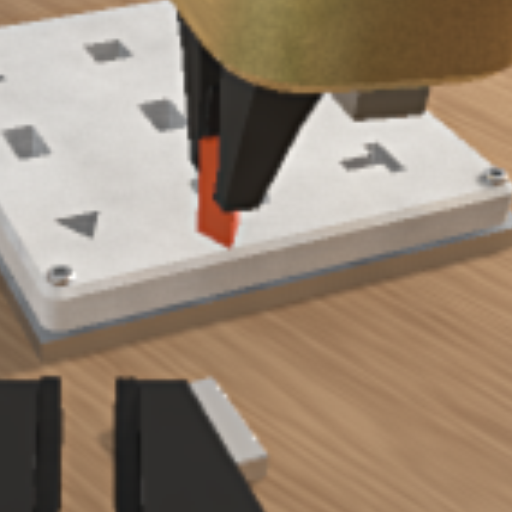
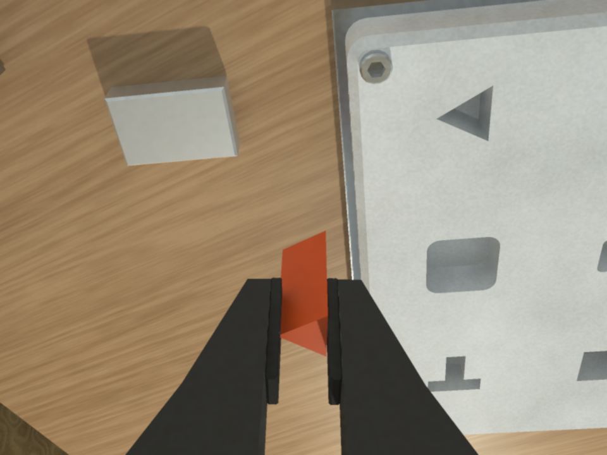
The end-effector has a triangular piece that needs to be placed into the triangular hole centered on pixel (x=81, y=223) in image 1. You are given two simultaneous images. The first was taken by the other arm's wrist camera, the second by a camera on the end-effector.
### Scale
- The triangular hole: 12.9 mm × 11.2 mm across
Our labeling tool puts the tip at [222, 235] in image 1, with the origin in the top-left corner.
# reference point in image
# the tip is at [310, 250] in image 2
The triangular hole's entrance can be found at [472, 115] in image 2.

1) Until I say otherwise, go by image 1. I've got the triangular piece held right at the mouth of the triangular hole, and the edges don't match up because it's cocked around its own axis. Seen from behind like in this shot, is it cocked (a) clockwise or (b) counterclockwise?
a
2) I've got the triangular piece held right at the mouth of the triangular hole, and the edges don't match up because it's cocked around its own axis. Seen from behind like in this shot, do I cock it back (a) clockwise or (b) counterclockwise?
b
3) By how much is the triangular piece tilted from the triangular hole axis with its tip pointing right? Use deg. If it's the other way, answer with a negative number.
+1
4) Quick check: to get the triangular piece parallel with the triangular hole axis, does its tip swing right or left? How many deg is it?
Left, 1°
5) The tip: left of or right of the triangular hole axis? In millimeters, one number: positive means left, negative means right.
-34.0
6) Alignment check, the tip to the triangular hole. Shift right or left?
Left
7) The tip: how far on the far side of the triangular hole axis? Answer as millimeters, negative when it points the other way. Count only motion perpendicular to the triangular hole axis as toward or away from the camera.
-23.5
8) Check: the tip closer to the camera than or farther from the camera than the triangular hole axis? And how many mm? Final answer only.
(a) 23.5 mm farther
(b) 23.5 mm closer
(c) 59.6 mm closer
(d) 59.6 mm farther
b
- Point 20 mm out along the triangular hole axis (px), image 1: [82, 156]
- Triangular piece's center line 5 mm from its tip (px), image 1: [223, 217]
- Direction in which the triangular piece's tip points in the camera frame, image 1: [0.01, 0.79, 0.61]
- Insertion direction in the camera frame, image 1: [-0.01, 0.79, 0.61]
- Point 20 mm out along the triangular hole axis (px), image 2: [494, 167]
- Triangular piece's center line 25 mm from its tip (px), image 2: [310, 335]
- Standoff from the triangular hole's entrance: 15.1 mm
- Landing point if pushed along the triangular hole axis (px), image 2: [311, 208]
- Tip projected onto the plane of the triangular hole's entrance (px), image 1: [217, 286]
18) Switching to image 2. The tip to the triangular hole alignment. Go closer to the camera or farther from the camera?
Closer
